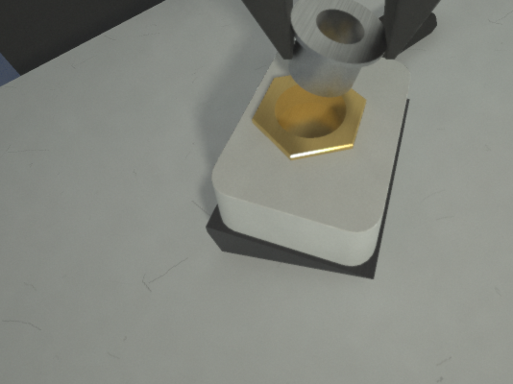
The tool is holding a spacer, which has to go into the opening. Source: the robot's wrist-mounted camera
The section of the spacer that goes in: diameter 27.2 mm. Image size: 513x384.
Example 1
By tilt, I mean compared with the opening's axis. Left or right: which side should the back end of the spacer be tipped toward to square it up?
Left

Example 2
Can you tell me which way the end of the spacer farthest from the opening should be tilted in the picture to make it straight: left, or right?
Left

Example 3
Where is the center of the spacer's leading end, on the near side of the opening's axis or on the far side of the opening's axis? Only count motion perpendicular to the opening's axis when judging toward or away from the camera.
far side

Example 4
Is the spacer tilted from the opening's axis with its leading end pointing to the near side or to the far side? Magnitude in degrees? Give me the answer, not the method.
far side, 1 degree
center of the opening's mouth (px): (310, 108)
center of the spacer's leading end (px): (321, 70)
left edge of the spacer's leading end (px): (288, 63)
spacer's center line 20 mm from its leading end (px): (337, 33)
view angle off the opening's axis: 40 degrees
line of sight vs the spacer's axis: 46 degrees
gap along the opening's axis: 12 mm
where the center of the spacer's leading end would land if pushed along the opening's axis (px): (321, 91)
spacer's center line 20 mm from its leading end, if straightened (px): (322, 31)
